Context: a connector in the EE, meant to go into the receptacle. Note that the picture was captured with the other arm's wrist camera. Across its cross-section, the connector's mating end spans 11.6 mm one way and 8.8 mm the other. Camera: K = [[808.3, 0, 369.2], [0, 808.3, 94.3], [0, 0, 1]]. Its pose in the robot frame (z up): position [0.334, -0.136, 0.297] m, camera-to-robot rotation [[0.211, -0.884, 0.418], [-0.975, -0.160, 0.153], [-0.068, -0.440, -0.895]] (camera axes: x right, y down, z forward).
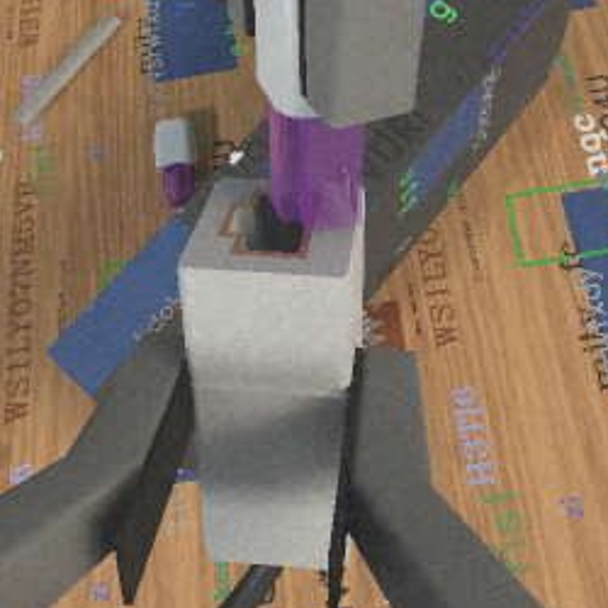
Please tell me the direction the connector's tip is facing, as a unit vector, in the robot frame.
[-0.67, -0.08, -0.73]
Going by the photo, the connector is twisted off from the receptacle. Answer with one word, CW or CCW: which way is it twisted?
CCW
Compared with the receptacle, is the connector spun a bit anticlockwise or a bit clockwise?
anticlockwise
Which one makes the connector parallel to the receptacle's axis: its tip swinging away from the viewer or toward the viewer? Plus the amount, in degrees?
Away, 4 degrees
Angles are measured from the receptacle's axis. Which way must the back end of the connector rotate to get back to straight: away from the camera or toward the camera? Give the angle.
Toward the camera, 4°
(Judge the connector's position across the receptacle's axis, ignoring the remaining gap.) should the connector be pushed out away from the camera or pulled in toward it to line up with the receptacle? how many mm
pulled in toward the camera, 1.7 mm
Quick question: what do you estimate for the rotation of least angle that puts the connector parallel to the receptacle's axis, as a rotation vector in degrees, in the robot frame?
[1, -4, 0]
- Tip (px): x=320, y=206
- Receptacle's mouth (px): x=278, y=222
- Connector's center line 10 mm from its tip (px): x=320, y=132
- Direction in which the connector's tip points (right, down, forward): [-0.02, 0.93, 0.36]
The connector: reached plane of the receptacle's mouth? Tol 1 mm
Yes
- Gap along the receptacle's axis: 0.9 mm
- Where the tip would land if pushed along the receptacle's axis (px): x=320, y=213
